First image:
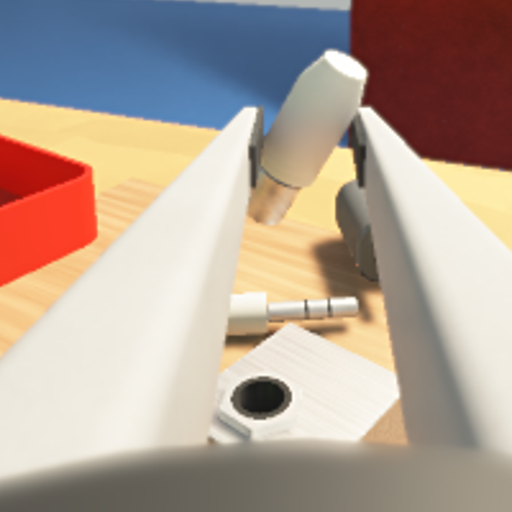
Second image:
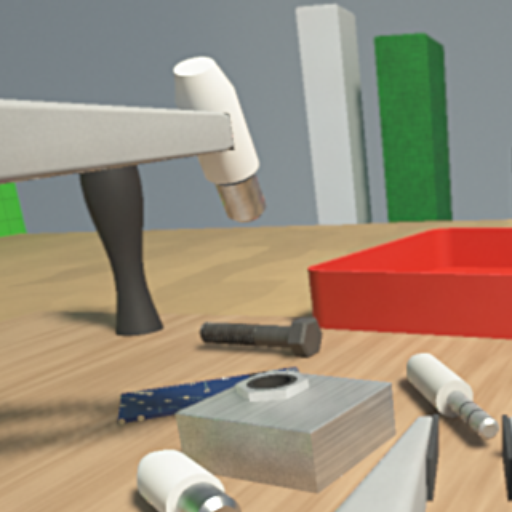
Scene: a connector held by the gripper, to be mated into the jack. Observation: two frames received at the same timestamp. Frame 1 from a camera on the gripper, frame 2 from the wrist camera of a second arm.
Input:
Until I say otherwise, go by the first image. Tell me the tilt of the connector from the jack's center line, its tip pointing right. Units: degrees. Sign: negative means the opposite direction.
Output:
-26
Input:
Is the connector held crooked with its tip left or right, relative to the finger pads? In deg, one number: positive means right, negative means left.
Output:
-27
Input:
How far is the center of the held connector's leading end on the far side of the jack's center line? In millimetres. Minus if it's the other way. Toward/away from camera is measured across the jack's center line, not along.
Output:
0
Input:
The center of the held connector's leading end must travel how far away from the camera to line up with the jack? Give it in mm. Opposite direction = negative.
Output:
0
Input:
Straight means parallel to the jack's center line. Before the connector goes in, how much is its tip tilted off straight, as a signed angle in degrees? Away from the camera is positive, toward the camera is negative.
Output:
+13°
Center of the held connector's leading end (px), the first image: (258, 212)
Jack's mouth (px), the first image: (261, 397)
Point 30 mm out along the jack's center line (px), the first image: (259, 286)
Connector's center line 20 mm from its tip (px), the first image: (298, 144)
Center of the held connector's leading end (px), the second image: (248, 214)
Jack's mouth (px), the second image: (272, 381)
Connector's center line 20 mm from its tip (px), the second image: (224, 147)
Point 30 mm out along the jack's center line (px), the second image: (258, 280)
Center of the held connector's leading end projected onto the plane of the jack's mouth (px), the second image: (271, 381)
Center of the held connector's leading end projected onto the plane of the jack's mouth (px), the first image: (261, 397)
